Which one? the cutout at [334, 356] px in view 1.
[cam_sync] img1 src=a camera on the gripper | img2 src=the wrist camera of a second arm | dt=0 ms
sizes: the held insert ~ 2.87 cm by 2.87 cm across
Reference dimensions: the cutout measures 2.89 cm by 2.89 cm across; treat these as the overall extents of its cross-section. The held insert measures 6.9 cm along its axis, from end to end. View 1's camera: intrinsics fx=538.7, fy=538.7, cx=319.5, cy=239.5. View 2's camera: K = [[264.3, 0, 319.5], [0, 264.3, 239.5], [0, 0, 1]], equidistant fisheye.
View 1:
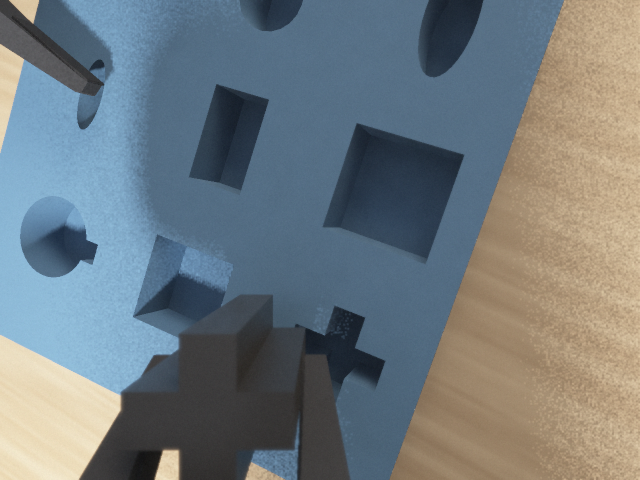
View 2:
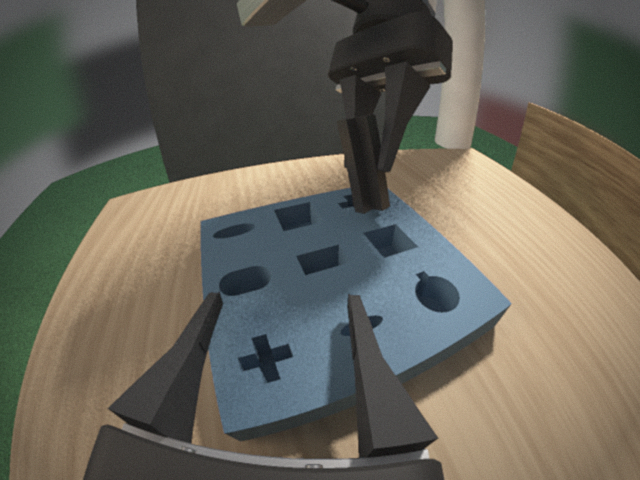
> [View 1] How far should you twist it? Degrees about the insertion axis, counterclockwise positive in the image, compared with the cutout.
-19
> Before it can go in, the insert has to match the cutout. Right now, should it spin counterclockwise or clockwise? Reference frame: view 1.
clockwise
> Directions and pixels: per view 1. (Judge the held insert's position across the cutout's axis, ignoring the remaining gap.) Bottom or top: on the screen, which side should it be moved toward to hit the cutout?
bottom
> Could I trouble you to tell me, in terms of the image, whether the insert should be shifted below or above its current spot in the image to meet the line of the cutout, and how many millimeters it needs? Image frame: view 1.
Below, 4 mm
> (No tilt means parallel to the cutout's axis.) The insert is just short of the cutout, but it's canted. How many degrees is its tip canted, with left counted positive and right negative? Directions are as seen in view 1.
+17°
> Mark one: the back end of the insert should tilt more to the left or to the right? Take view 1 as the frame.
left
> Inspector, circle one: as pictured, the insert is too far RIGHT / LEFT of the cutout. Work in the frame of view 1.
Left
